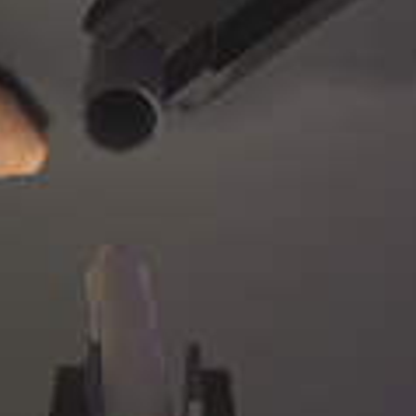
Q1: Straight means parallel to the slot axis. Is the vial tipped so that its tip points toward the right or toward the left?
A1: Its tip points toward the left.
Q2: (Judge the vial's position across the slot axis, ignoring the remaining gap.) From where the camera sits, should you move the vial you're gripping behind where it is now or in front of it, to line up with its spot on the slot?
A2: In front
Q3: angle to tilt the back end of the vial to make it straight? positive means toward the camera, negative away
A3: -5°
